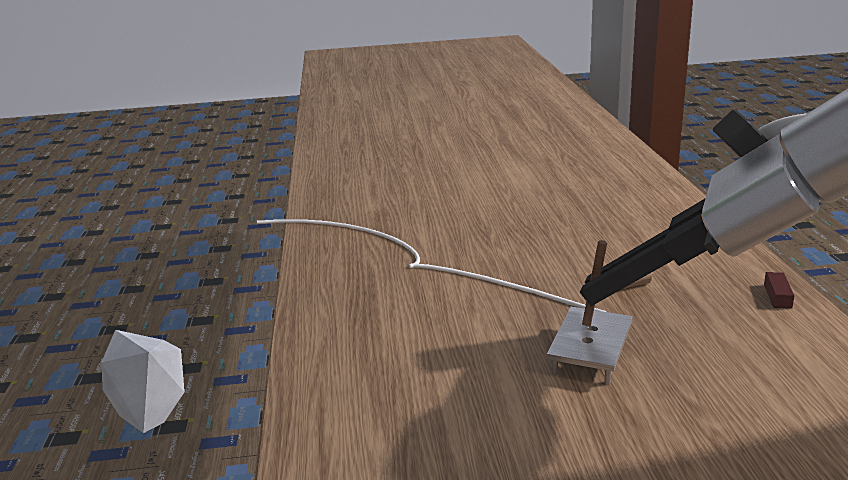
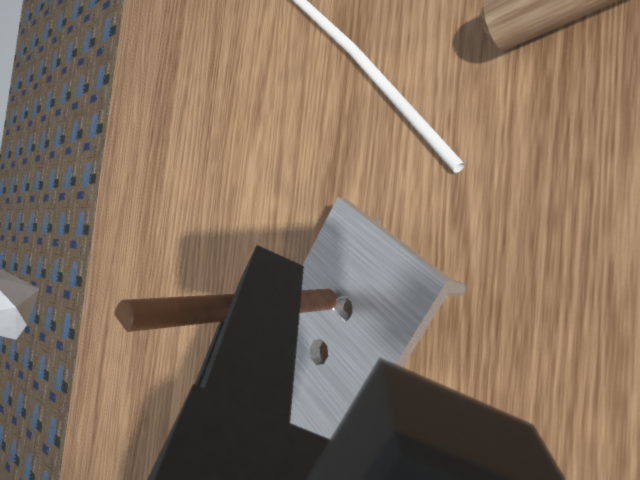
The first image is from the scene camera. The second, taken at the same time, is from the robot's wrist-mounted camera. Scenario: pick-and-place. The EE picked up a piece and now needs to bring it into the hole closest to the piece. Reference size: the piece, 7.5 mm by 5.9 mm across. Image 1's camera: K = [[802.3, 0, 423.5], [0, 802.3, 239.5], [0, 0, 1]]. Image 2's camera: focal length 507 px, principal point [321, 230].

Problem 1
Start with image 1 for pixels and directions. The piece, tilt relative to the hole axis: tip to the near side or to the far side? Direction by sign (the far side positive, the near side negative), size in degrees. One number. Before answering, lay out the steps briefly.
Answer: Tip at [586, 324]
50 mm back along its center line: [596, 273]
If it were straight, that would be at [588, 272]
The difference has a component of 0.7 px to the near side
At about 0.56 px/mm, that's 0.7 / 0.56 = 1.2 mm
Its tail end leans asin(1.2 / 50) = 1° that way, so its tip points to the far side
Answer: 1
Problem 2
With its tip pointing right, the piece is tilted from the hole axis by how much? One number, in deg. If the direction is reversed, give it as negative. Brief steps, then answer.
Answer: Tip at [586, 324]
50 mm back along its center line: [596, 273]
If it were straight, that would be at [588, 272]
The difference has a component of 8.0 px right
At about 1.25 px/mm, that's 8.0 / 1.25 = 6.4 mm
Its tail end leans asin(6.4 / 50) = 7° that way, so its tip points left
Answer: -7
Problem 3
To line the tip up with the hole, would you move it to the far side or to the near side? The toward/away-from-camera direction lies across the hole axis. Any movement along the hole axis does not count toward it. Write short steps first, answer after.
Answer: Image 1: tip at [586, 324], hole at [592, 328]
Image 2: tip at [328, 299], hole at [342, 309]
Let g be the gap along the axis, d the offset away from image 1's camera, and s the offset to the right in image 1
s ≈ -5.2 mm
In image 1 it looks 2.9 mm out along the axis: 0.85 g + 0.52 d = 2.9
In image 2 it looks -3.3 mm across the axis (down is positive): -0.91 d + 0.41 s = -3.3
Solving: g = 2.6 mm, d = 1.3 mm
Answer: Near side
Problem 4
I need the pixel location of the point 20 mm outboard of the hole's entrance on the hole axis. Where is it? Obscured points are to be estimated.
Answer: [593, 308]
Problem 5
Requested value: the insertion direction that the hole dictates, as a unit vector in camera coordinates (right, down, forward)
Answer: [0.05, 0.90, 0.42]
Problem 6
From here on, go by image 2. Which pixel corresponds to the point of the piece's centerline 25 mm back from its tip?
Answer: [281, 303]
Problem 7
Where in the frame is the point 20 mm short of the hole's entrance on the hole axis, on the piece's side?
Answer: [301, 308]
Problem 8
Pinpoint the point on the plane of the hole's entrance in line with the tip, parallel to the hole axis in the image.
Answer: [333, 299]
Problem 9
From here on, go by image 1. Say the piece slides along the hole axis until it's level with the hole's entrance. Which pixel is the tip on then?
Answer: [586, 327]
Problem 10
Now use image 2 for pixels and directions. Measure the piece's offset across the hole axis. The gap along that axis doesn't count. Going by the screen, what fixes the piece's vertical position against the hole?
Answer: Bring it lower
